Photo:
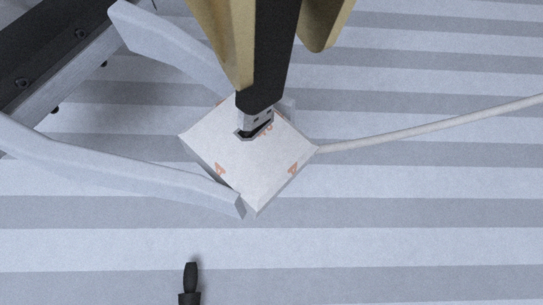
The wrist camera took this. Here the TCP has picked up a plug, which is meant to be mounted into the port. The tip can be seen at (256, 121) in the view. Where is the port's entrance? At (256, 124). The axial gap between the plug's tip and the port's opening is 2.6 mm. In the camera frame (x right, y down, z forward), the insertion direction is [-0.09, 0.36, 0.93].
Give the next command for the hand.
Tilt the plug's rear end 19 degrees towards the camera, pivoting on its tip. Then slide it straight in.
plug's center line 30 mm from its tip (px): (267, 38)
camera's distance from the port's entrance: 9.8 cm
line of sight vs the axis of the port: 27 degrees
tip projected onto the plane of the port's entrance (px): (256, 124)
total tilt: 19 degrees
